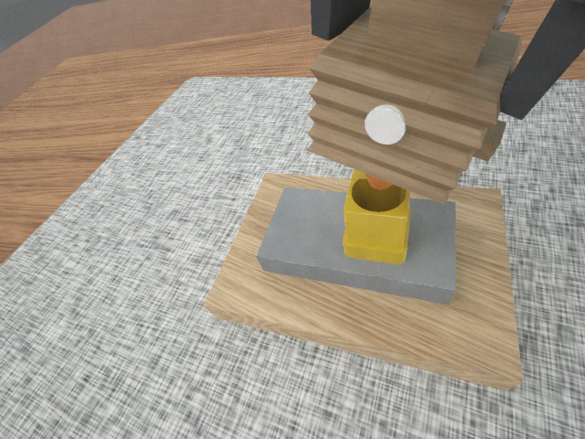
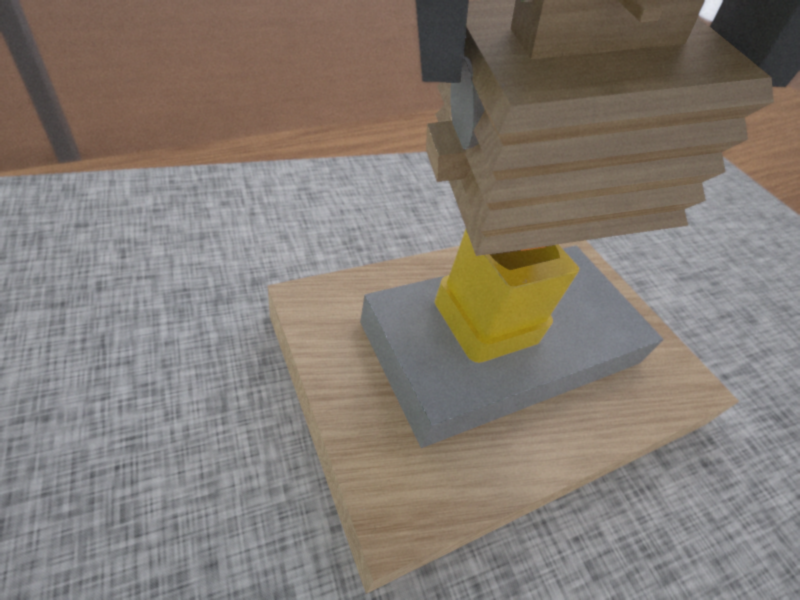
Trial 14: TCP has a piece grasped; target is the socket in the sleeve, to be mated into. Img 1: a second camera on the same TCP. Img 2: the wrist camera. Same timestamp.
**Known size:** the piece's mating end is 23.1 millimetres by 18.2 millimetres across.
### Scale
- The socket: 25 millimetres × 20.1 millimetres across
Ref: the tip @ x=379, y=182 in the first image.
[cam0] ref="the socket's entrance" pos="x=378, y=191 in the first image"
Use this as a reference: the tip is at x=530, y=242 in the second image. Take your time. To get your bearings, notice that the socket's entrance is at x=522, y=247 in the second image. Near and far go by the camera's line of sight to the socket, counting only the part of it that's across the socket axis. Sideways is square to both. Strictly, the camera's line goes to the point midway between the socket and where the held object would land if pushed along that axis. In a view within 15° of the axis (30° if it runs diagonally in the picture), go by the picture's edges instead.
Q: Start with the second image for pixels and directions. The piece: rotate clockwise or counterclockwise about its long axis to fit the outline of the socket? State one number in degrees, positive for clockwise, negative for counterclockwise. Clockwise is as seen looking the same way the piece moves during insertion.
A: -14
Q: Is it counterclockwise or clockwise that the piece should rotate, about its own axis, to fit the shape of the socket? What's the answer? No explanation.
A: Counterclockwise
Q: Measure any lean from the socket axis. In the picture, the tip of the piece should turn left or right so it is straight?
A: left
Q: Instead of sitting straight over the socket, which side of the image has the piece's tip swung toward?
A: Right
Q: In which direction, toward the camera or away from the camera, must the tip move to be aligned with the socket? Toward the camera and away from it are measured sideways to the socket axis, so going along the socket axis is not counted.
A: Away
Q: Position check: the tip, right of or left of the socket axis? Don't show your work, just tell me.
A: Right
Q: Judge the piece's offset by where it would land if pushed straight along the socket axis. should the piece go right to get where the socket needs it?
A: no
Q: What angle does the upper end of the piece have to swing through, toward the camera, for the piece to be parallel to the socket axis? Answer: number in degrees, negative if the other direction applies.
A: -9
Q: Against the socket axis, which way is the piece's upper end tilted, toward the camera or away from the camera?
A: Toward
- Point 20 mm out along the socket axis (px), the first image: x=379, y=159
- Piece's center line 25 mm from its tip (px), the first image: x=392, y=139
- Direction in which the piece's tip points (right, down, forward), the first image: [0.01, 0.59, 0.81]
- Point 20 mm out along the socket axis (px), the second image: x=546, y=197
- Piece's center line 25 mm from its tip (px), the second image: x=550, y=178
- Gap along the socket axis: 3.9 mm
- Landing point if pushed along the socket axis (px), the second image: x=525, y=252
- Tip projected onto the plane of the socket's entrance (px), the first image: x=378, y=188
